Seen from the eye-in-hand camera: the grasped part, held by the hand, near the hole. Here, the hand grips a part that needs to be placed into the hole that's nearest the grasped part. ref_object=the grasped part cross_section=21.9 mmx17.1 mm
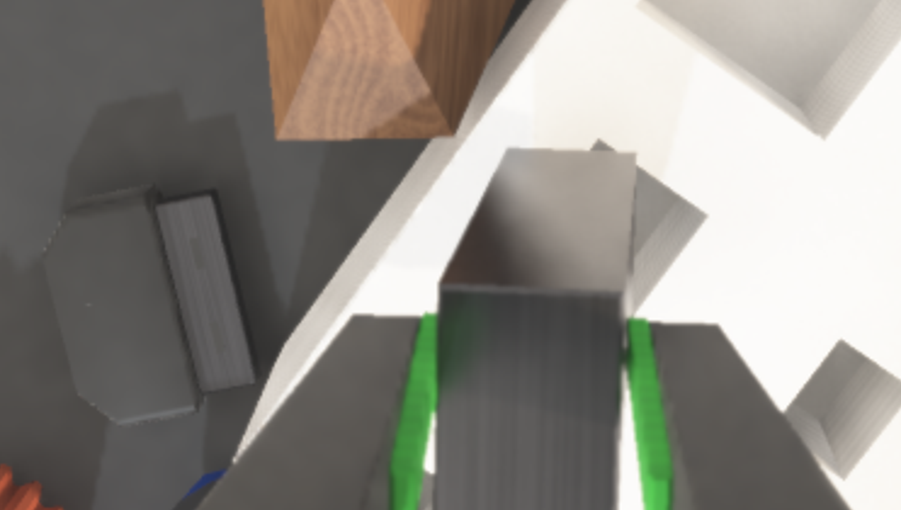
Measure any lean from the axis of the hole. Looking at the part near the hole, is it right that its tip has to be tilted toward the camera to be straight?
Yes
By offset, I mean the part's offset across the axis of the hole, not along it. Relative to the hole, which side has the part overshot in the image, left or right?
Left
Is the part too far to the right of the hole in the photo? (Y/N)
N
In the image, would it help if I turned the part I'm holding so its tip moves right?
No
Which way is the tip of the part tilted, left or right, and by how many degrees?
Right, 4 degrees
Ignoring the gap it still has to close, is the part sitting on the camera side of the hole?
Yes
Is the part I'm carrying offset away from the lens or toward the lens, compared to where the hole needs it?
It's offset toward the lens.
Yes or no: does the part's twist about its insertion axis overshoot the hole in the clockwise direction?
No
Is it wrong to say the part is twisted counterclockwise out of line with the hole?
No
